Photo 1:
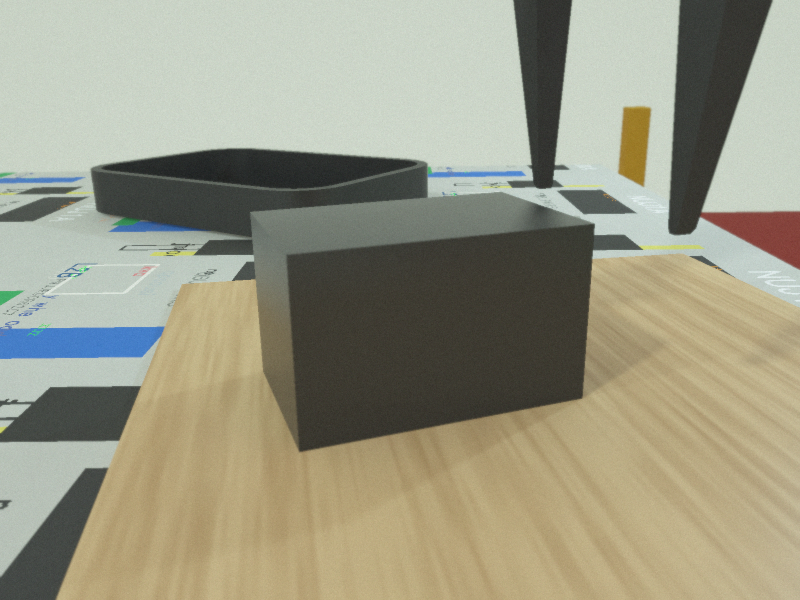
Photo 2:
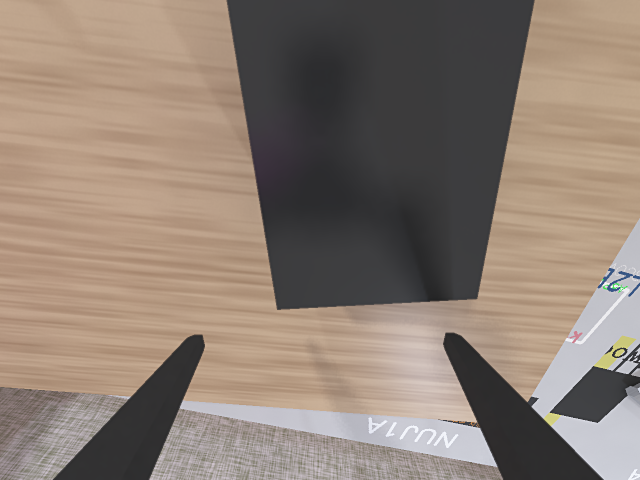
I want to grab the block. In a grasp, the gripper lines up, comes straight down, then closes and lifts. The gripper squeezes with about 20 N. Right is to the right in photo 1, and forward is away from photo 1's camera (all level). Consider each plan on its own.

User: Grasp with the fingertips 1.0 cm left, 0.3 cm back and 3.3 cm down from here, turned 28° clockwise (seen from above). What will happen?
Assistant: It slips out as the fingers close.

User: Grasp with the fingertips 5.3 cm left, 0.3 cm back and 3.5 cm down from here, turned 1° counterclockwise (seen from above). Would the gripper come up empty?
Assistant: No.

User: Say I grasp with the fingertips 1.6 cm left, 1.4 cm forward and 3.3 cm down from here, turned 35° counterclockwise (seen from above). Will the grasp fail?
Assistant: Yes.
